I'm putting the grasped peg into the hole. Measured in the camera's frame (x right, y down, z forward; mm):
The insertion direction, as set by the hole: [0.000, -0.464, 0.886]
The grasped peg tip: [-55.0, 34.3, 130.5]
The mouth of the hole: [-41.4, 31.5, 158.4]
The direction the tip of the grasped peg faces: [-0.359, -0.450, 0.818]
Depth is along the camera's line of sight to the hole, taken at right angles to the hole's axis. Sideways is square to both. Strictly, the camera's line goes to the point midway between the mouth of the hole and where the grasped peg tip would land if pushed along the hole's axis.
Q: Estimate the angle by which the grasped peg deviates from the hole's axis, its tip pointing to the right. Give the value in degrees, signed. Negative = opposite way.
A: -19.2
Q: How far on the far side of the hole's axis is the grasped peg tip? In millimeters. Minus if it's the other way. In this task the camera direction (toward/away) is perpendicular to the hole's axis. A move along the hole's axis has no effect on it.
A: -3
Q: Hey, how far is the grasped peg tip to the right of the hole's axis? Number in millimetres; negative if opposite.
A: -17
